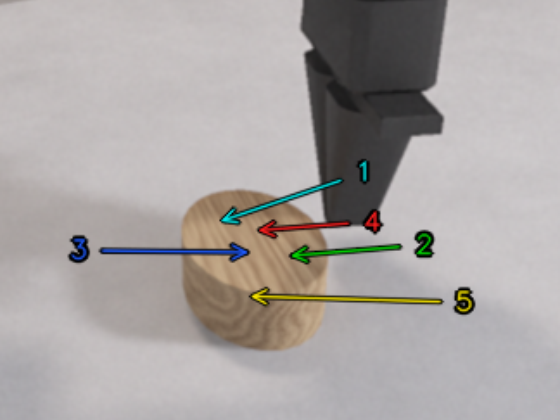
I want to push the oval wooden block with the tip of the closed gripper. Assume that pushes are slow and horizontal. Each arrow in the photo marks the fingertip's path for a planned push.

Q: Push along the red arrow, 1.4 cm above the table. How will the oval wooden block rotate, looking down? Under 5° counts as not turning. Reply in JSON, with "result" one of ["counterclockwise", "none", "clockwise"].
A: {"result": "counterclockwise"}
